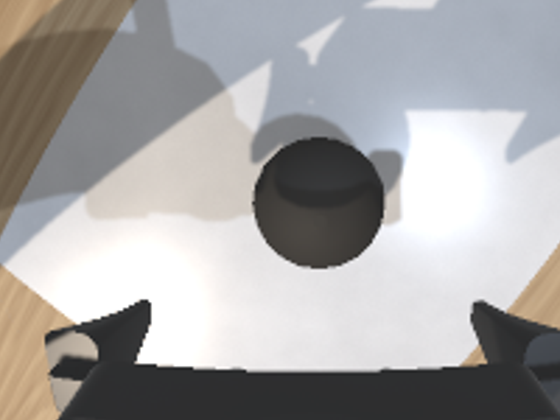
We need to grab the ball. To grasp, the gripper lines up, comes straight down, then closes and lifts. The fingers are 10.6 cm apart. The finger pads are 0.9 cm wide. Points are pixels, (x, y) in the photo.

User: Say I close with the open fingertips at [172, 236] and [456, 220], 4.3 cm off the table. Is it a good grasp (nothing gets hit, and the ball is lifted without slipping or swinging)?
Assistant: No
